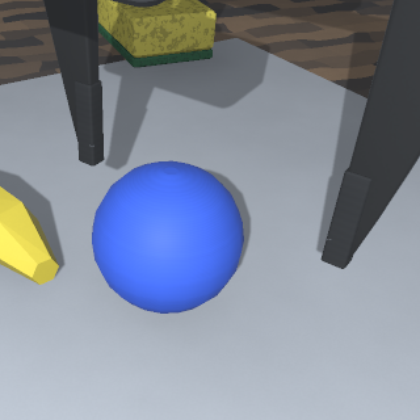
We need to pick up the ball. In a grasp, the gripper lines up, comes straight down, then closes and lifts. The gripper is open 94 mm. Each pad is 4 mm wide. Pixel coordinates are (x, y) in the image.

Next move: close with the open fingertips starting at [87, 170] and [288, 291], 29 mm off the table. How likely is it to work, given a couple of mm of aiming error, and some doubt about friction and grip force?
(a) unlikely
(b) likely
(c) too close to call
b
